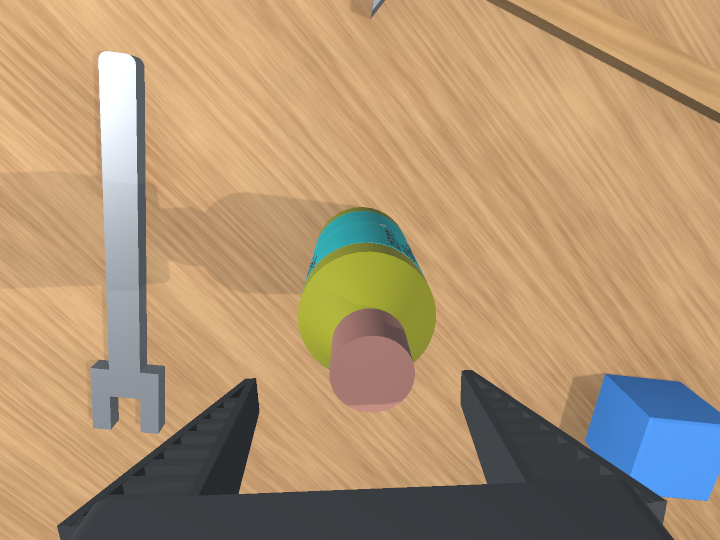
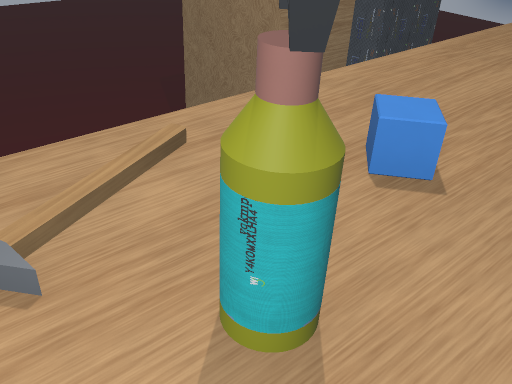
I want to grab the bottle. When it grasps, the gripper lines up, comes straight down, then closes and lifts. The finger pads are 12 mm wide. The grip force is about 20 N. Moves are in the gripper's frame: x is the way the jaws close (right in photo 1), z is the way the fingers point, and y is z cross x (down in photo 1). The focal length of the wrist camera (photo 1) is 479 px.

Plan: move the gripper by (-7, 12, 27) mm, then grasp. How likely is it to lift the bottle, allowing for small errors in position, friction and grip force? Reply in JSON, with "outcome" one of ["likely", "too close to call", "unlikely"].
{"outcome": "too close to call"}

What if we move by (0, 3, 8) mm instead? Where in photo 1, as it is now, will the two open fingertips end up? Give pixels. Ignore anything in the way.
(263, 390) and (455, 382)

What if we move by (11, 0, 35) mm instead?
(302, 344) and (467, 338)

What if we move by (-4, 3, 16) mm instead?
(255, 378) and (438, 371)
